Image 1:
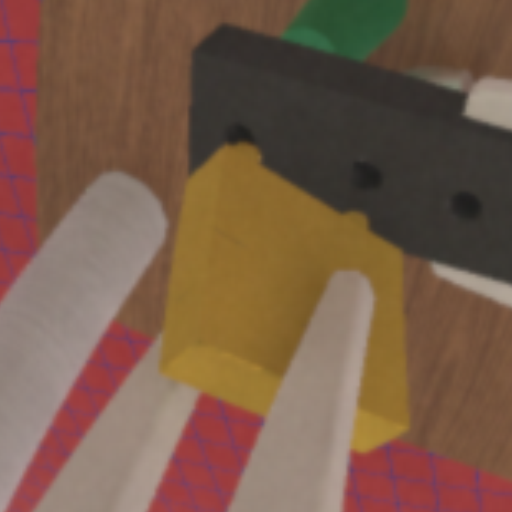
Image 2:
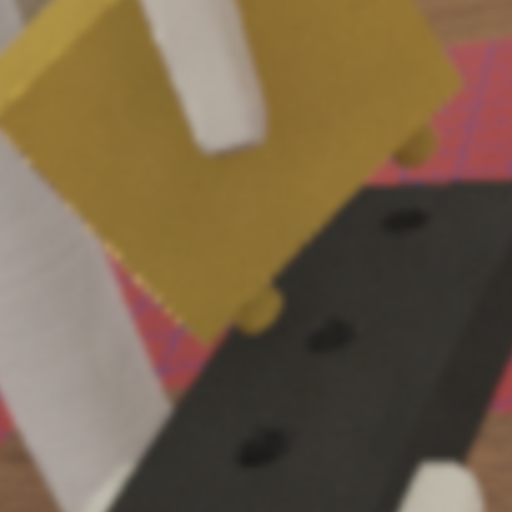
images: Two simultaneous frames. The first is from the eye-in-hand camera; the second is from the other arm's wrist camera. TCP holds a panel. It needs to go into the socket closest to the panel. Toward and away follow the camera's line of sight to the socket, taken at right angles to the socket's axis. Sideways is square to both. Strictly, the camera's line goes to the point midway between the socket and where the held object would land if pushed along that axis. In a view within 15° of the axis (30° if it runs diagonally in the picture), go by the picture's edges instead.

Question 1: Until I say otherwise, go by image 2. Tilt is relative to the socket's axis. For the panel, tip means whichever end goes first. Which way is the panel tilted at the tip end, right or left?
Right

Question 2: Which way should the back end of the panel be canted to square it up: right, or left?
It should be canted right.

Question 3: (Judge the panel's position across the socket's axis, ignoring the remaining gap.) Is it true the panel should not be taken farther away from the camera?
No

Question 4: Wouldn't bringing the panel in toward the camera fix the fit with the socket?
No

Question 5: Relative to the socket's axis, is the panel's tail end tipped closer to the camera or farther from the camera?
Closer

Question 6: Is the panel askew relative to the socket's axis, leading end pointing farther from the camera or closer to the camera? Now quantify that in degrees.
Farther, 11°

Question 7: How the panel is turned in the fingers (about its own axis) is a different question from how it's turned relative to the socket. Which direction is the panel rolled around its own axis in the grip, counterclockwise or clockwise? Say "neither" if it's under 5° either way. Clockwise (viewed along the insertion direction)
Counterclockwise

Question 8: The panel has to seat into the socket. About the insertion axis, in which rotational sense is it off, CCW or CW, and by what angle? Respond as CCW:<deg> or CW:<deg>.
CW:38

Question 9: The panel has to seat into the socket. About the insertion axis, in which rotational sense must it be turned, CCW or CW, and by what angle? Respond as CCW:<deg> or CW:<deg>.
CCW:38

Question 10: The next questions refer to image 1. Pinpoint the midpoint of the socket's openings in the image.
(300, 158)

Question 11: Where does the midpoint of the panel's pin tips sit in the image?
(300, 188)

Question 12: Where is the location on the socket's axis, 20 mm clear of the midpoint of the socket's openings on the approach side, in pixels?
(260, 216)

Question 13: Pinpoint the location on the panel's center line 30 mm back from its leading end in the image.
(291, 320)

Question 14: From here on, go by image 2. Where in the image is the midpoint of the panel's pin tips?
(341, 232)

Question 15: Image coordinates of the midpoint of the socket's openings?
(370, 272)

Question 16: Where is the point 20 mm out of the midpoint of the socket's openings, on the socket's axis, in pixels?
(335, 132)

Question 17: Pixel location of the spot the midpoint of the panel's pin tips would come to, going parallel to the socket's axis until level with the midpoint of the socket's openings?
(355, 287)

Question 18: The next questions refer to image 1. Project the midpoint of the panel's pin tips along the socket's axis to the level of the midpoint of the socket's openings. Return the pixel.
(315, 166)
